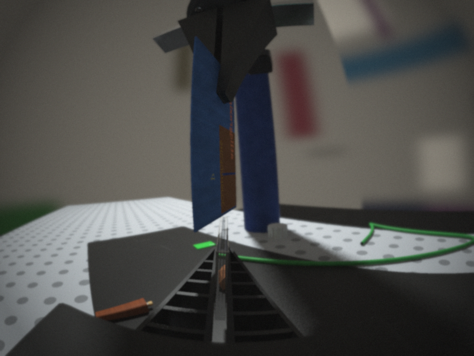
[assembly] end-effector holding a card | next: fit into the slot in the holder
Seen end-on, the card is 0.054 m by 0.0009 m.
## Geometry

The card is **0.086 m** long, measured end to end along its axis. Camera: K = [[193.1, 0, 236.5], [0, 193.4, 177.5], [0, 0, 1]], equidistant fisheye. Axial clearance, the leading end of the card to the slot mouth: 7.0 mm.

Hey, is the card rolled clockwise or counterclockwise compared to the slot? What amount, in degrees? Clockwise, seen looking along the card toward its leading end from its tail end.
clockwise, 20°

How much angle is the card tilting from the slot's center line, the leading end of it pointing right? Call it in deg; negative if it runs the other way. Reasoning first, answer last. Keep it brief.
Leading end at (220, 217)
50 mm back along its center line: (217, 121)
If it were straight, that would be at (225, 121)
The difference has a component of 7.9 px left
At about 1.92 px/mm, that's 7.9 / 1.92 = 4.1 mm
Its tail end leans asin(4.1 / 50) = 5° that way, so its leading end points right
So: 5
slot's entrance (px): (223, 229)
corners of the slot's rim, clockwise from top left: (222, 217), (225, 217), (224, 248), (220, 248)
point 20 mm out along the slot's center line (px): (225, 192)
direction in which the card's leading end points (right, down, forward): [0.02, 1.00, 0.04]
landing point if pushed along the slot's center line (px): (219, 229)
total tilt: 5°
